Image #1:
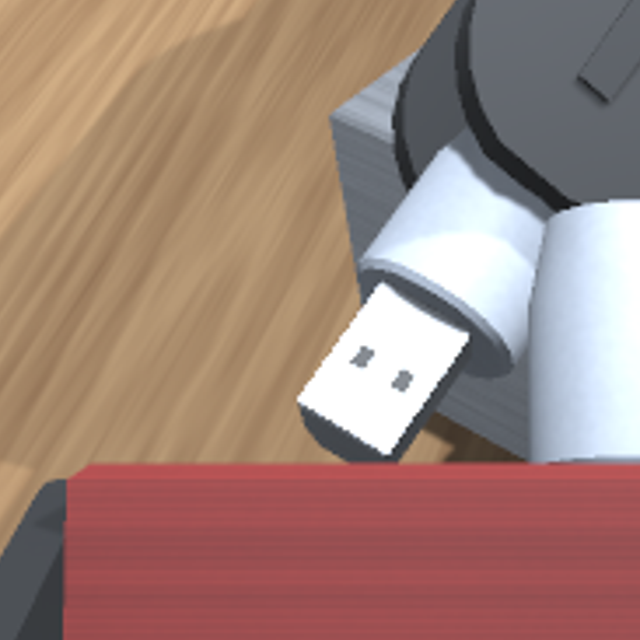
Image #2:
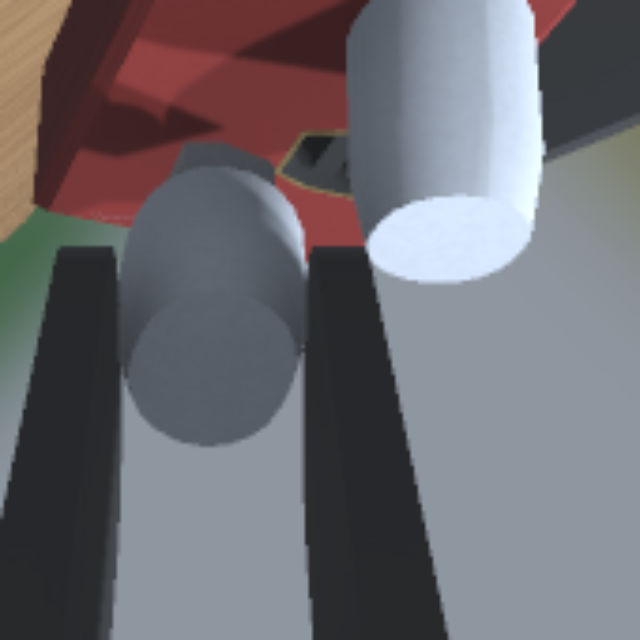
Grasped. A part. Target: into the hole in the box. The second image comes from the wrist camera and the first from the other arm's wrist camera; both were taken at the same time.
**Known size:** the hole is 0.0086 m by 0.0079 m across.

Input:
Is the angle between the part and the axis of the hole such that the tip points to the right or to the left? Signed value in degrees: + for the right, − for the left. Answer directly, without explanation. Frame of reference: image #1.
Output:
-33

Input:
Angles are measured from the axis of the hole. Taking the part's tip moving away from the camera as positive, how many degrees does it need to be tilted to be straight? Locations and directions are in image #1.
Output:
9°

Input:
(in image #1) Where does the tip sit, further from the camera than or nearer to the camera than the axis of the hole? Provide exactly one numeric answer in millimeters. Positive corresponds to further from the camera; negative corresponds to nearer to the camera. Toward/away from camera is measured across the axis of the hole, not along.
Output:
+10

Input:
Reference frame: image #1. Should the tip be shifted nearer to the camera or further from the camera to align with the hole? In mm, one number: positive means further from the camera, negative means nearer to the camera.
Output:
-10
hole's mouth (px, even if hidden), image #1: (352, 479)
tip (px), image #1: (344, 447)
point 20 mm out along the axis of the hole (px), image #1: (354, 197)
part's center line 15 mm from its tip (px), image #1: (451, 295)
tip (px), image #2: (212, 187)
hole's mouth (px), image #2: (336, 162)
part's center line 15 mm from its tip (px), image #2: (212, 269)
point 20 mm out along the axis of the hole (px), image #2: (339, 379)
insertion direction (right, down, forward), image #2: [0.03, -0.90, 0.43]
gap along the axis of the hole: 4 mm
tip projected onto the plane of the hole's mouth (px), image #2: (213, 146)
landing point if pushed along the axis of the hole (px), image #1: (343, 498)

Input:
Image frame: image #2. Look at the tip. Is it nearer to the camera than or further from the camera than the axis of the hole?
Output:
nearer

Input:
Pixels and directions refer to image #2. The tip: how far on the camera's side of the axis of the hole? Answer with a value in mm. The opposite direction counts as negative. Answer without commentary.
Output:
+2
